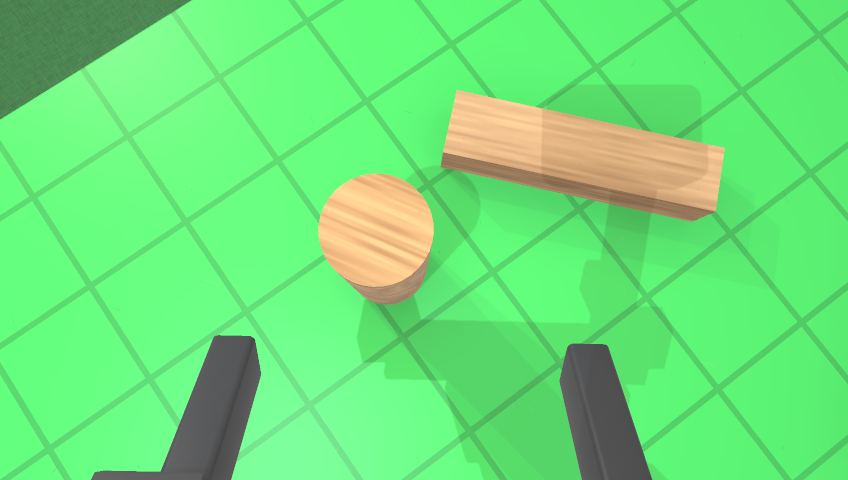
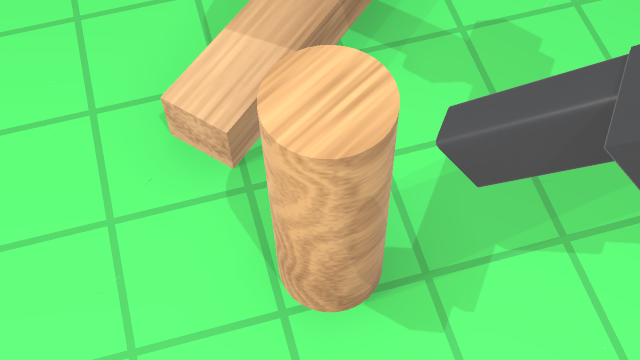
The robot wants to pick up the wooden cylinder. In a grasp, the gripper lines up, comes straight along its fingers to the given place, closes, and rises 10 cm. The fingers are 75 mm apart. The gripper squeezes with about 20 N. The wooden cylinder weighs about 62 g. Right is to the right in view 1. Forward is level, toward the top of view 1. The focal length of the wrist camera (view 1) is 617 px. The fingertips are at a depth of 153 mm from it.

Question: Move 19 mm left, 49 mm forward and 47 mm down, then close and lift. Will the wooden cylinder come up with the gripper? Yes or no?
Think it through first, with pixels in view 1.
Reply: Open fingertips: [242, 201] and [466, 207]
Their height above the table: 89 mm
Way in: clear.
The fingers overlap it by 17 mm from their tips.
Width at the pads: 37 mm
Once gripped, the pads press on it head-on.
Weight: about 62 g
Center of mass: [383, 251]
The pads can hold that.
Answer: Yes

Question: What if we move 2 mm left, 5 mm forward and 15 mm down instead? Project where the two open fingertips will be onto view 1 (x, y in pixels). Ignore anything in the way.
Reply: [267, 333] and [542, 340]

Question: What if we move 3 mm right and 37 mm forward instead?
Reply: [278, 205] and [568, 213]

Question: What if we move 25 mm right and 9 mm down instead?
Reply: [362, 352] and [646, 359]

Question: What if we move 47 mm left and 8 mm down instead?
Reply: [82, 352] and [373, 359]

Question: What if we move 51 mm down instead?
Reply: [297, 350] and [524, 355]

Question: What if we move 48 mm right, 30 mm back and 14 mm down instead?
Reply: [452, 467] and [735, 473]

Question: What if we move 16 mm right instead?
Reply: [324, 353] and [625, 360]
